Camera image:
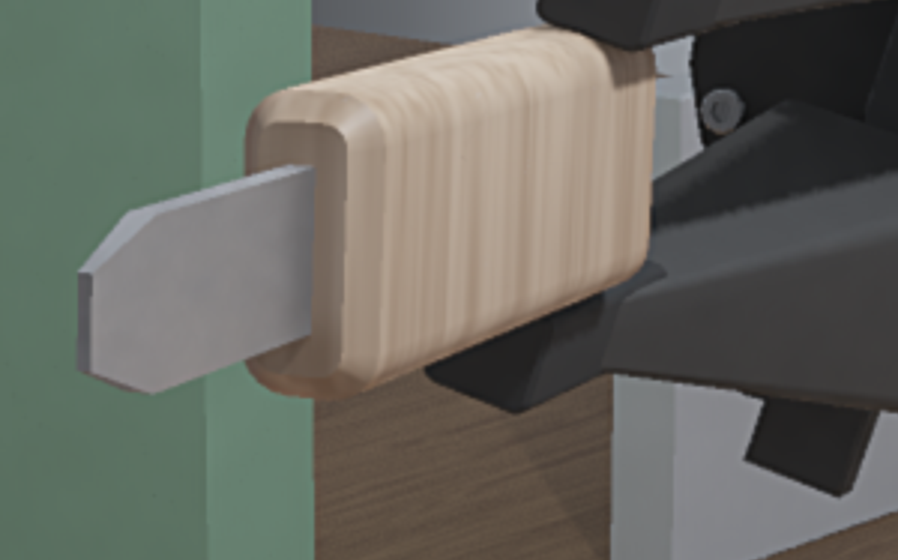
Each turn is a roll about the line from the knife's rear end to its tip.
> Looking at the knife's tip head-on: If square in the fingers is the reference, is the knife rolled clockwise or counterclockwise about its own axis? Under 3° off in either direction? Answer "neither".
Counterclockwise
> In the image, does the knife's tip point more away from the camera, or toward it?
Toward
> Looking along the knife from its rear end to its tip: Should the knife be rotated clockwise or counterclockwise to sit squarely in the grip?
Counterclockwise
